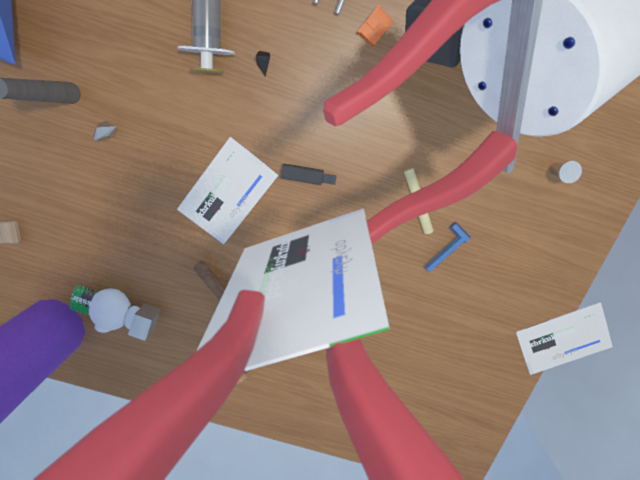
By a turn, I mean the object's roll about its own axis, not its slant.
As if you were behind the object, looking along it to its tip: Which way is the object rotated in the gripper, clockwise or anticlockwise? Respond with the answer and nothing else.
anticlockwise
